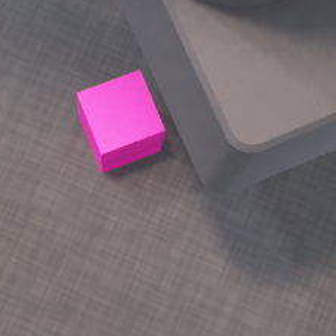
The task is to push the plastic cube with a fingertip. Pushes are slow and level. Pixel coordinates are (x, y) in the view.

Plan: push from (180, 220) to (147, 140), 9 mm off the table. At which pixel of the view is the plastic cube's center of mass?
(120, 123)

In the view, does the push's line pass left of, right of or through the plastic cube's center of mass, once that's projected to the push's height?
Right of it

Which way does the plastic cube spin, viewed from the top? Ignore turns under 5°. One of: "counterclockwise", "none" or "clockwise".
counterclockwise
